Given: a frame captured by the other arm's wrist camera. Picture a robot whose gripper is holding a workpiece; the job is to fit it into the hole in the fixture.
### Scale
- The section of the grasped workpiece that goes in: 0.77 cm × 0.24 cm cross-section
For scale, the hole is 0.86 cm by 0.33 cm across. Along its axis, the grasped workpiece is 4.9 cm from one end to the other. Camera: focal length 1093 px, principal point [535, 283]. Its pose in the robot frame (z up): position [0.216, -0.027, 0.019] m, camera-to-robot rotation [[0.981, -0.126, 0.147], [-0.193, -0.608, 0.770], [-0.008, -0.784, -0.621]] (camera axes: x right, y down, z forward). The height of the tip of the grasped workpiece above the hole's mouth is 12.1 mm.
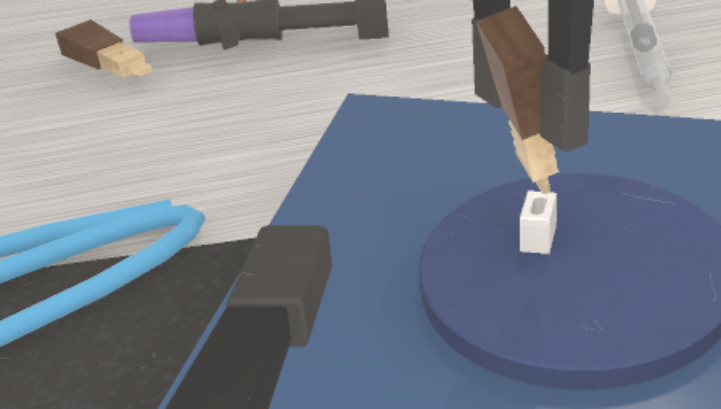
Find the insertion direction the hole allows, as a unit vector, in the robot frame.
[0.00, 0.00, -1.00]
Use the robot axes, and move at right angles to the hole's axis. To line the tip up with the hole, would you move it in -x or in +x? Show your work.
Move right ≈ -1.0 mm, along [0.98, -0.19, 0.00]
Move away from the camera ≈ 9.2 mm, along [0.19, 0.98, 0.00]
x: -1.0 × 0.98 + 9.2 × 0.19 = 0.8 mm
Answer: +x
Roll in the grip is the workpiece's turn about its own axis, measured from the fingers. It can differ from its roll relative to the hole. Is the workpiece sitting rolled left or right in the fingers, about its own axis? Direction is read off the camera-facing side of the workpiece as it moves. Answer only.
left
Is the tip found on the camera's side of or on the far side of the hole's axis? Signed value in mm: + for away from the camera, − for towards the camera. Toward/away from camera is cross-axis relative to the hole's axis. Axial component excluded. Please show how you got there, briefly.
Tip at [542, 185], hole at [538, 204]
Gap along the axis ≈ 12.1 mm
Pushed straight in, it lands at [542, 224]
Its miss has a component of 19.9 px towards the camera
Scale that way ≈ 2.16 px/mm
Offset = 19.9 / 2.16 = 9.2 mm
Answer: -9.2
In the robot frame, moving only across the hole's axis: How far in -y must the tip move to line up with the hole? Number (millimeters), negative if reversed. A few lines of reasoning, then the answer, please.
Move right ≈ -1.0 mm, along [0.98, -0.19, 0.00]
Move away from the camera ≈ 9.2 mm, along [0.19, 0.98, 0.00]
y: -1.0 × -0.19 + 9.2 × 0.98 = 9.2 mm
Answer: -9.2
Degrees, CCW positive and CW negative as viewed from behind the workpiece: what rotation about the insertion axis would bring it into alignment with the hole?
-30°
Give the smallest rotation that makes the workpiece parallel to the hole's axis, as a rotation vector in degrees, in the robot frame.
[-11, 11, 0]
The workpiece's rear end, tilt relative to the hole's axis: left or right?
left
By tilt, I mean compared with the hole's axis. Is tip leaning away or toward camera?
away
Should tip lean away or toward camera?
toward
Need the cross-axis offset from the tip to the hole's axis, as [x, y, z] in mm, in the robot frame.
[0.8, 9.2, 0.0]
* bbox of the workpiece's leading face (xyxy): [534, 176, 549, 194]
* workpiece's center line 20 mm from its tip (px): [529, 128]
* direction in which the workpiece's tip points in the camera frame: [0.15, 0.61, 0.78]
